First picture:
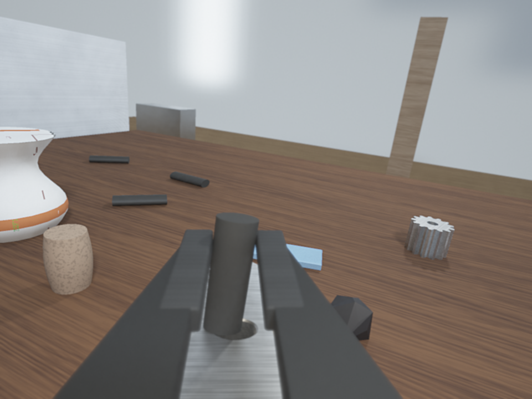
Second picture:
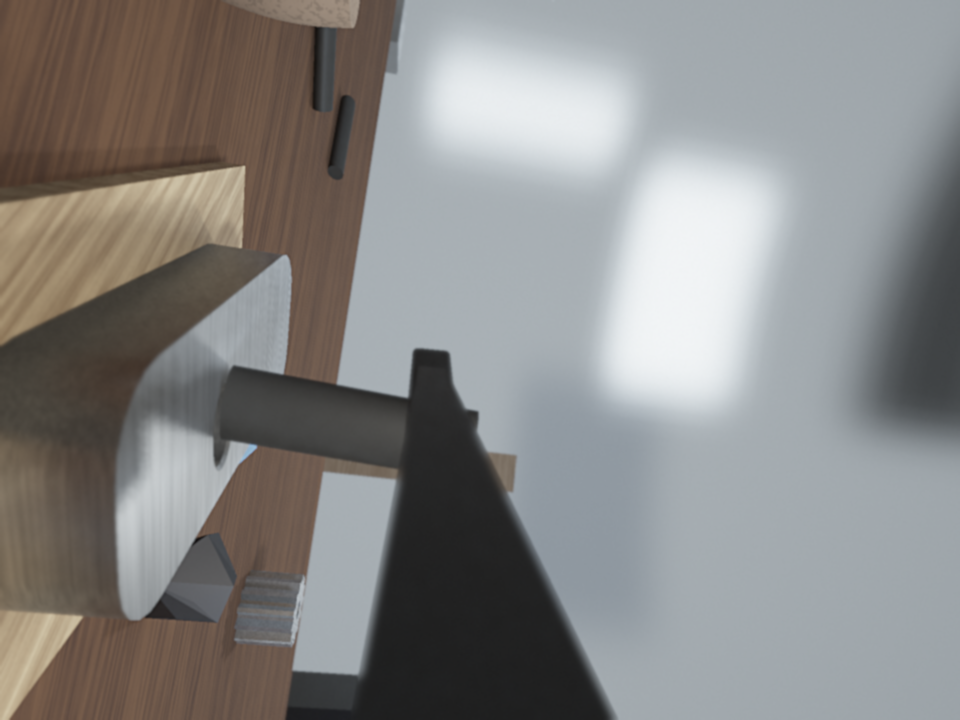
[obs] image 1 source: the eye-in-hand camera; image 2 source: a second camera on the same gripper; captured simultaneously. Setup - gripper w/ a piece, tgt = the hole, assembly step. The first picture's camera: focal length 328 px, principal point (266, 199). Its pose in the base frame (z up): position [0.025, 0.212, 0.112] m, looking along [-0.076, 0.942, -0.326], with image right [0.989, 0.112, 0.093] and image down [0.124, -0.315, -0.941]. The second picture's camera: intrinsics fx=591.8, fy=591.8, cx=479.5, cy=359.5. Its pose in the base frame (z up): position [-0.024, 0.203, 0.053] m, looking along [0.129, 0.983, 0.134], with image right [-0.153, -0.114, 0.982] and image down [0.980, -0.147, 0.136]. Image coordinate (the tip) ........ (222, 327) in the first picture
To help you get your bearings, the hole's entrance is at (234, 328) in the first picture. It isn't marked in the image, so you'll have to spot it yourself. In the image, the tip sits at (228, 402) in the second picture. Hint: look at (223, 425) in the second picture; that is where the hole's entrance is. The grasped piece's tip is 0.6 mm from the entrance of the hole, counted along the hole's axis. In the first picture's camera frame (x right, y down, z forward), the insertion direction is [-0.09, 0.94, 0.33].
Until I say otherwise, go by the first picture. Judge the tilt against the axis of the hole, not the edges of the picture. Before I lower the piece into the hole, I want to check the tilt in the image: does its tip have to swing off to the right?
Yes
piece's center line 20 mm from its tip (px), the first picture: (228, 282)
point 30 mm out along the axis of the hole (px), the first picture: (240, 259)
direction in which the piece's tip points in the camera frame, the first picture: [-0.16, 0.94, 0.32]
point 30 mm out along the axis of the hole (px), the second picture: (387, 444)
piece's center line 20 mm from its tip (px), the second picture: (338, 422)
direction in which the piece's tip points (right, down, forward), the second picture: [-0.97, -0.20, -0.15]
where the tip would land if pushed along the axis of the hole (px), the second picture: (224, 402)
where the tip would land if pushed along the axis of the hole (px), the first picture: (222, 328)

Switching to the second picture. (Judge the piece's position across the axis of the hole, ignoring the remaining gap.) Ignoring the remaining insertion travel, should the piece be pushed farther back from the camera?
Yes.

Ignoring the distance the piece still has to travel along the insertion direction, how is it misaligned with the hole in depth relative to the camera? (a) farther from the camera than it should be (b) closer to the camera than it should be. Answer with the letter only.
b

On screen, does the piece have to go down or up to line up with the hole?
Down

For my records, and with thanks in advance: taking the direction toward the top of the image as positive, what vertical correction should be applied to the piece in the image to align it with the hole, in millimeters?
-4.2 mm
